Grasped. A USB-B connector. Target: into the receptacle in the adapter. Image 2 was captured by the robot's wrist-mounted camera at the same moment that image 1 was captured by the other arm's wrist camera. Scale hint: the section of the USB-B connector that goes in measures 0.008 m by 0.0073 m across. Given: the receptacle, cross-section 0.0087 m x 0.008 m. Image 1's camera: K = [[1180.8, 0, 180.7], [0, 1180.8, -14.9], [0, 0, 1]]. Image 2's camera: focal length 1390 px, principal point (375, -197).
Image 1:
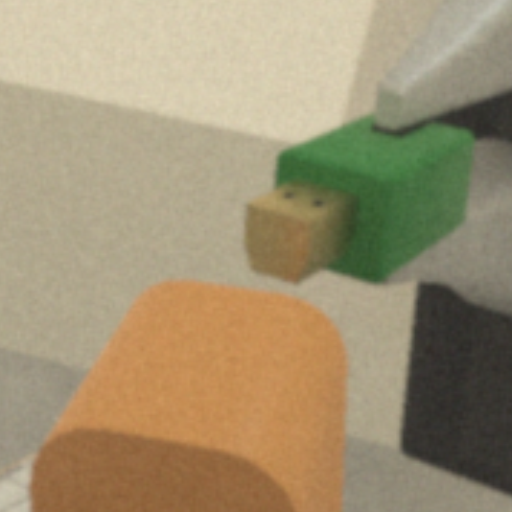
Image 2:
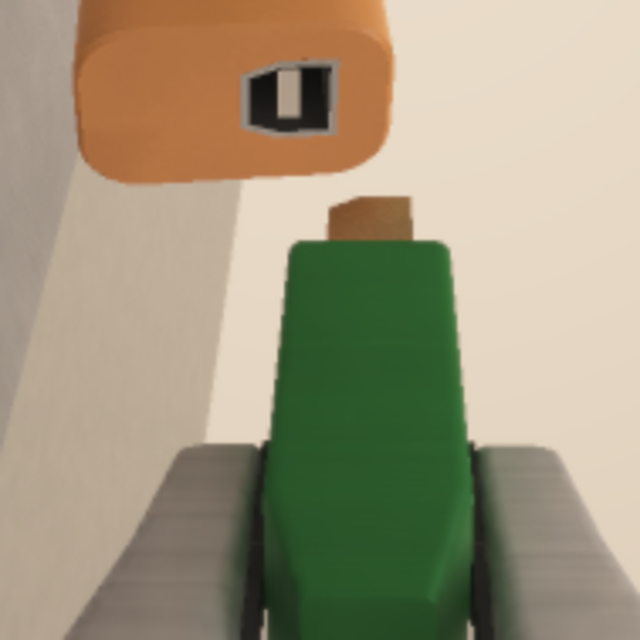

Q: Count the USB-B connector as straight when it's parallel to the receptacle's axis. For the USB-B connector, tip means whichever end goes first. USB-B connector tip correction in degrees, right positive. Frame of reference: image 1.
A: 19
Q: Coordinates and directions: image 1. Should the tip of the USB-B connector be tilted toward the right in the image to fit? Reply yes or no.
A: yes
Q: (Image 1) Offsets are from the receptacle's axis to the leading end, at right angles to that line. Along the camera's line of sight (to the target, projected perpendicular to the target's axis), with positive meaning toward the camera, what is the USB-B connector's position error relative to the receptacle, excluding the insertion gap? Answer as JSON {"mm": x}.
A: {"mm": 5.5}
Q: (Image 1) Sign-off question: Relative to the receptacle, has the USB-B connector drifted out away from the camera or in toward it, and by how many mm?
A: In toward the camera, 5.5 mm
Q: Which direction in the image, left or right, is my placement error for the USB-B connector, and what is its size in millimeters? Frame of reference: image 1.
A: Left, 2.6 mm
